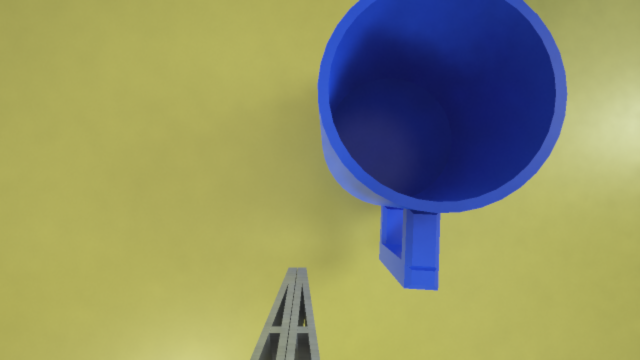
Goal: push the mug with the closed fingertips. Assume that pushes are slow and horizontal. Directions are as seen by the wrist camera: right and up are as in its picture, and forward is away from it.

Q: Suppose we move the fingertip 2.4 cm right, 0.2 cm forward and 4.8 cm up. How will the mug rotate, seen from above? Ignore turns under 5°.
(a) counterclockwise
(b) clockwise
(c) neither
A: b

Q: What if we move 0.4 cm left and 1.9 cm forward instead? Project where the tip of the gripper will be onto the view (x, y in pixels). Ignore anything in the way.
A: (292, 268)

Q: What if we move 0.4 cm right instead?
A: (310, 284)

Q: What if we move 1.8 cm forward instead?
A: (301, 269)

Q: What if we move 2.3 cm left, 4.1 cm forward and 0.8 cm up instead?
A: (256, 238)
